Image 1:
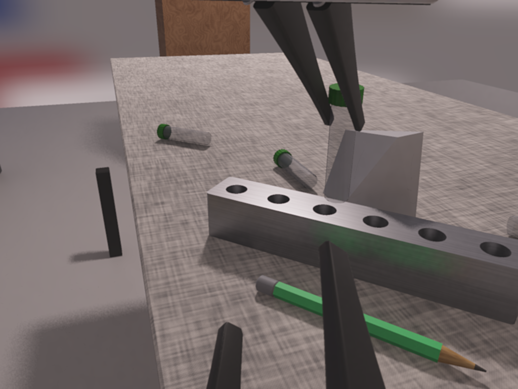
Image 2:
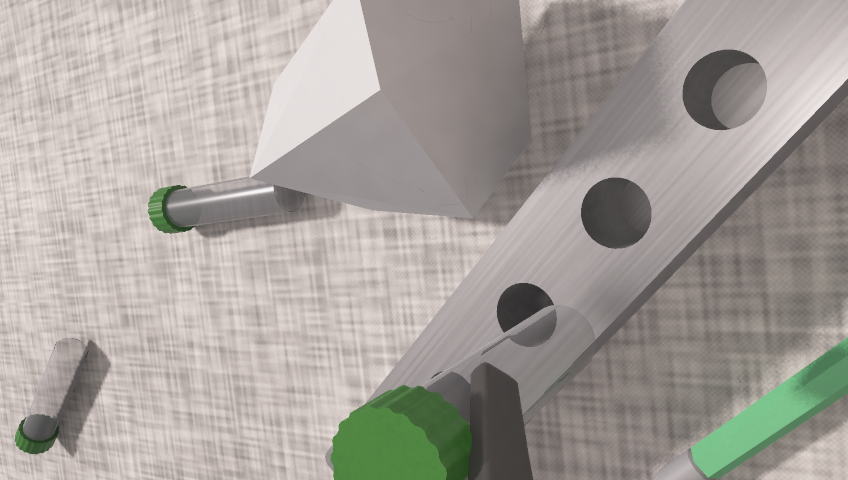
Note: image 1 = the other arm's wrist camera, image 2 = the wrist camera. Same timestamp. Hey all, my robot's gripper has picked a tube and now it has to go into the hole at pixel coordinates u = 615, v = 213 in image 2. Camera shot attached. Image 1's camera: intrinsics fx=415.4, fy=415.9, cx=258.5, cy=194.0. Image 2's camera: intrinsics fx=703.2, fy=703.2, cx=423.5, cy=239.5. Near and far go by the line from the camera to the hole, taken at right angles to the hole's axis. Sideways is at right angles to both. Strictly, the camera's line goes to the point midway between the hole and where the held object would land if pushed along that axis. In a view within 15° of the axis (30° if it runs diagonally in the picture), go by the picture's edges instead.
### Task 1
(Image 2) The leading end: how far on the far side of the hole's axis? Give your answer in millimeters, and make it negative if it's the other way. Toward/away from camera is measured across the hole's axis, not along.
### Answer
18.7
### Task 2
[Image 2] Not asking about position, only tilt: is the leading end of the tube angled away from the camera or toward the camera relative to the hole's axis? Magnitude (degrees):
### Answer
away, 1°
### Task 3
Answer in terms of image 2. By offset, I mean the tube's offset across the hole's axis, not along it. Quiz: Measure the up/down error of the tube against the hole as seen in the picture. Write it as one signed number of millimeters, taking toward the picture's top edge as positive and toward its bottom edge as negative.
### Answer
-21.4 mm
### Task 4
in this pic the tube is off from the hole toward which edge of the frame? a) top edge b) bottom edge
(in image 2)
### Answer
b
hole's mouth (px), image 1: (375, 221)
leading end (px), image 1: (336, 198)
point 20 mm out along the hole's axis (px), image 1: (379, 195)
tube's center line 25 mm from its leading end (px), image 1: (339, 163)
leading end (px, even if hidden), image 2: (562, 338)
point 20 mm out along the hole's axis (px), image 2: (586, 221)
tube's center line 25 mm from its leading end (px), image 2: (520, 370)
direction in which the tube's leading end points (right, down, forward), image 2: [0.51, -0.15, 0.85]
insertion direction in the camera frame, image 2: [0.54, -0.12, 0.83]
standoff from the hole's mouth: 17.5 mm
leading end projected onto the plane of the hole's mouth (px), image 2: (588, 321)
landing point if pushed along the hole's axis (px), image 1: (333, 221)
